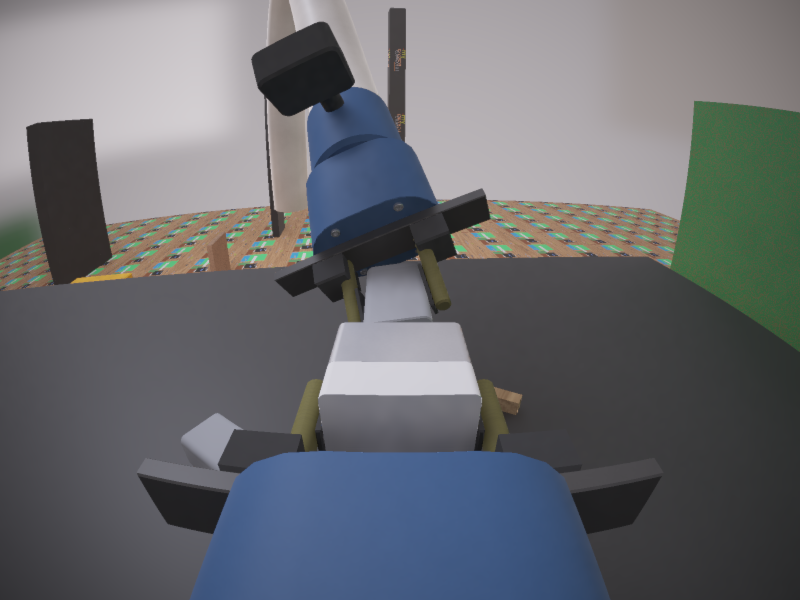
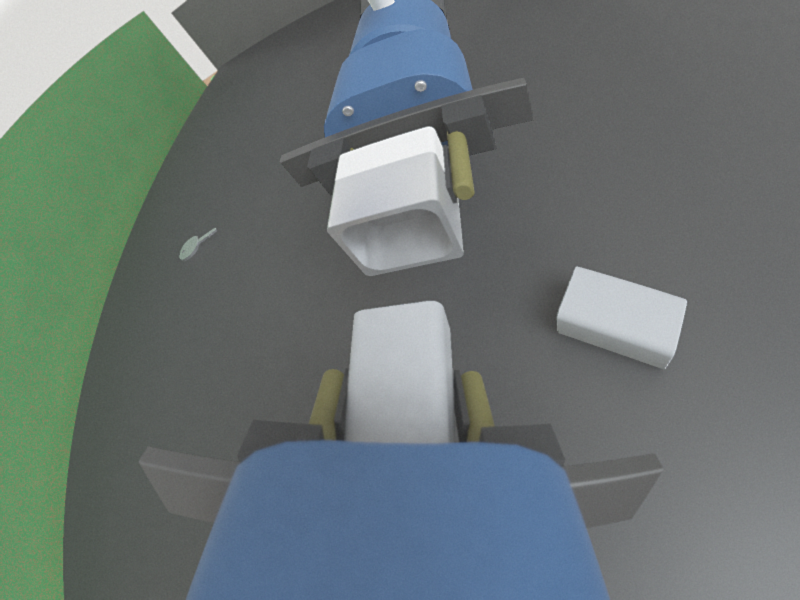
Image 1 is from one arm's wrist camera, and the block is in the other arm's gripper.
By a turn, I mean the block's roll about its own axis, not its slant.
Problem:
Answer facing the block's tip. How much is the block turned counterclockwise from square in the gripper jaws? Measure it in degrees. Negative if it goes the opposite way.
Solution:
-14.9
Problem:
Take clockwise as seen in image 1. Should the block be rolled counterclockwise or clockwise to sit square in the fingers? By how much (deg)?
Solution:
14.9 deg counterclockwise
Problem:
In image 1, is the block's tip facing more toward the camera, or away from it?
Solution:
toward
